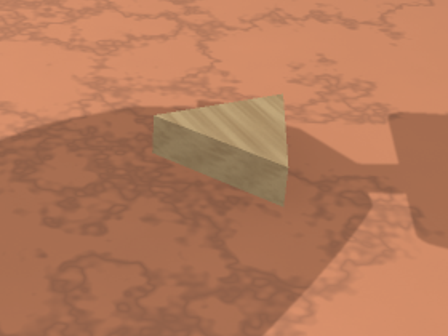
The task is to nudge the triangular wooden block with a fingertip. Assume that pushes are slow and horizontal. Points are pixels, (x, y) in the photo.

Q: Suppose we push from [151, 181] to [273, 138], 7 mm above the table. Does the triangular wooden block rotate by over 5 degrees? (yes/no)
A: yes
